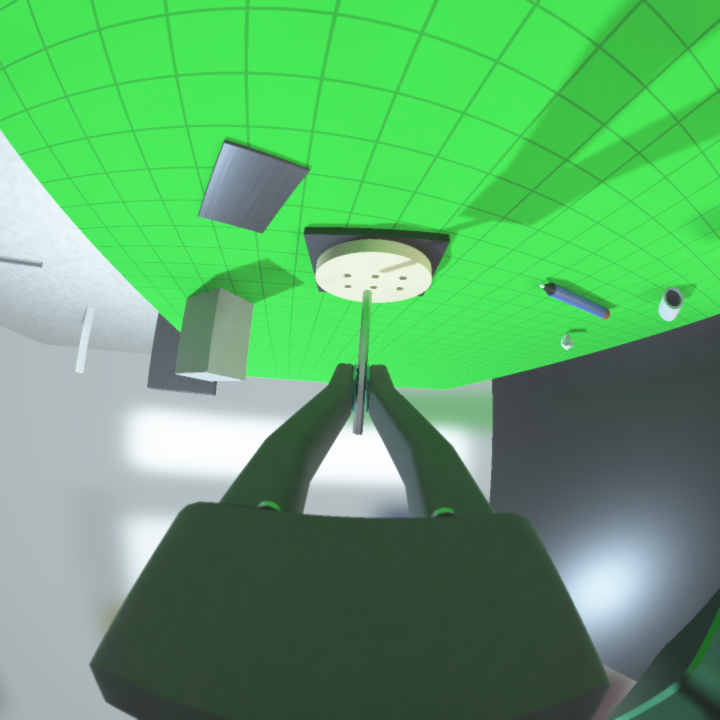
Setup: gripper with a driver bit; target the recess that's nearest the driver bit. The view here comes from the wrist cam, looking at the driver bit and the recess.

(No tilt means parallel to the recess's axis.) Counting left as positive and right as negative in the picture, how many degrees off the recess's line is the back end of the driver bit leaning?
2°
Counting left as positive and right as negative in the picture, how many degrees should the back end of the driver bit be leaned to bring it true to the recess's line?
-2°
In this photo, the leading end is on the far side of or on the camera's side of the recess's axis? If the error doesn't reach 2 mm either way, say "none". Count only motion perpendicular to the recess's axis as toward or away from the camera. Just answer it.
none
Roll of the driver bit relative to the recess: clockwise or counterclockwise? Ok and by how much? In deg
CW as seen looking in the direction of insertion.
Hard to tell from this view: somewhere between 19° clockwise and 31° counterclockwise. I'd look again from closer, or from another side.
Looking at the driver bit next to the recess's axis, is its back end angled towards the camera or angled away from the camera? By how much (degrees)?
Towards, 1°
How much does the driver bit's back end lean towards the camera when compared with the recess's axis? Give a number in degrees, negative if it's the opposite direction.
1
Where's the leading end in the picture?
(367, 291)
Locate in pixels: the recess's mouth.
(375, 276)
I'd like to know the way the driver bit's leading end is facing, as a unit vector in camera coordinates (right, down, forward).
[0.07, -0.97, 0.21]
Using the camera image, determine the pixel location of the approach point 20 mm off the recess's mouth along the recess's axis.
(374, 308)
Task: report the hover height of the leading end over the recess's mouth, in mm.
10 mm
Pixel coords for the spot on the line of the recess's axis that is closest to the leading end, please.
(374, 292)
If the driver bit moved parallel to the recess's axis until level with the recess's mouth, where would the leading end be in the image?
(368, 275)
